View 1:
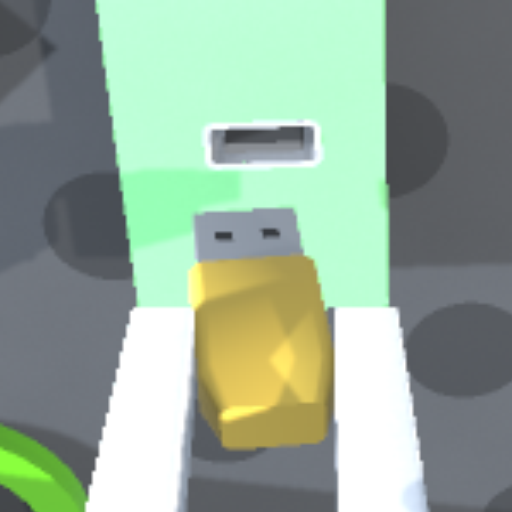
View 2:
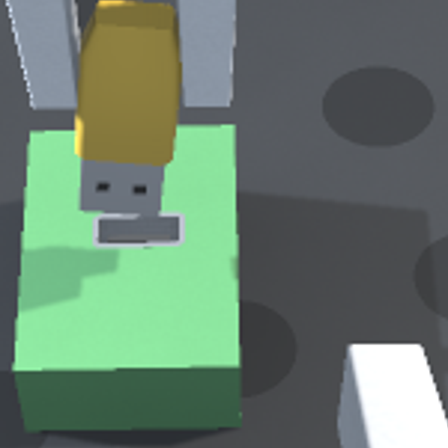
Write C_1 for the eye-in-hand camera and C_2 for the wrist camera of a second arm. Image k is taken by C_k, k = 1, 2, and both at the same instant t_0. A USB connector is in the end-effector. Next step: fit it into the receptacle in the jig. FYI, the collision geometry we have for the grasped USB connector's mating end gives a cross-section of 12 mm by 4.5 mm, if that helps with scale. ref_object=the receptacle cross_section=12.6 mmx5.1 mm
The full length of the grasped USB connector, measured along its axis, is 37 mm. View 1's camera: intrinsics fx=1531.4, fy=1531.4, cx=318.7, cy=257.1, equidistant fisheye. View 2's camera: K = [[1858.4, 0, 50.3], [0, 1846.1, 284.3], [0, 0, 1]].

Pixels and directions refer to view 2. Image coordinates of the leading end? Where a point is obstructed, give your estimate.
(119, 204)
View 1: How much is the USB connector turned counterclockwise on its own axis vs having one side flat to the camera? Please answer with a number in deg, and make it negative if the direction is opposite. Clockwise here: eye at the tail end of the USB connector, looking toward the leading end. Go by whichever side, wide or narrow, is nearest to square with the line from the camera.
-5
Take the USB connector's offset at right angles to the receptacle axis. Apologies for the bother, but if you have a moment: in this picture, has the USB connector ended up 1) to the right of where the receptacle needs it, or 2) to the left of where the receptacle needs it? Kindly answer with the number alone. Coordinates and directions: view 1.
2
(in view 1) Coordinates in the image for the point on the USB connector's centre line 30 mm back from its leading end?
(267, 383)
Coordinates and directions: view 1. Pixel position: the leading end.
(244, 224)
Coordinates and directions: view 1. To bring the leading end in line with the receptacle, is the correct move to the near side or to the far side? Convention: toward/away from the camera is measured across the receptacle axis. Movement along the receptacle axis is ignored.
near side
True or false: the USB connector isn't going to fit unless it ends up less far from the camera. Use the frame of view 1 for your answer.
True
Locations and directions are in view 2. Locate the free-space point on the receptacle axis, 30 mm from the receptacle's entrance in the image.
(126, 96)
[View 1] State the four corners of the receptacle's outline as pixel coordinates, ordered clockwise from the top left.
(209, 129), (313, 125), (315, 160), (212, 164)
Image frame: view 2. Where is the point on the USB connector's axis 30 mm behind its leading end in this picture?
(132, 52)
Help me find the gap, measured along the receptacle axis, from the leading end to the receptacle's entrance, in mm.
10.9 mm
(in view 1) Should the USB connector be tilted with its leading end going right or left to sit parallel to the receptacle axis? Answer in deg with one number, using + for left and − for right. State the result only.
-6
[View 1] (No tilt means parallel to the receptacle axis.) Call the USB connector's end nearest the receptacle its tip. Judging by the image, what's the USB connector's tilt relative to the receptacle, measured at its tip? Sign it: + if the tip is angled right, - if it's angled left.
-6°
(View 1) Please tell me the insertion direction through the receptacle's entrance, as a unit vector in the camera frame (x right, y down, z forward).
[0.00, -0.61, 0.79]
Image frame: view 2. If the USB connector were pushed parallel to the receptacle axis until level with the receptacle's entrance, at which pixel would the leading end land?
(124, 250)
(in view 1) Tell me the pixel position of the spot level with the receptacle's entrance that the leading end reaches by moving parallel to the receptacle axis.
(247, 171)
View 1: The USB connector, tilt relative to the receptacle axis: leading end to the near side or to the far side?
far side
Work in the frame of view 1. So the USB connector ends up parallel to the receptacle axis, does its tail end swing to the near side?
no
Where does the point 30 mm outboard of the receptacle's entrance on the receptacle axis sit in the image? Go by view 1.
(254, 302)
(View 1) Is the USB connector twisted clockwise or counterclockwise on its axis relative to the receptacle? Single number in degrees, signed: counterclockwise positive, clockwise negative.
-2
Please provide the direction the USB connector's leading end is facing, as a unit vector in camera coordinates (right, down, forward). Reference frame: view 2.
[-0.03, 0.66, 0.75]
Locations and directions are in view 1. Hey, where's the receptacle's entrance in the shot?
(262, 145)
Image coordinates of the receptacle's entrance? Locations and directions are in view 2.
(138, 230)
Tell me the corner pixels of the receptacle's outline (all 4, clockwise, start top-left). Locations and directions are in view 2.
(98, 218), (179, 216), (179, 241), (97, 244)
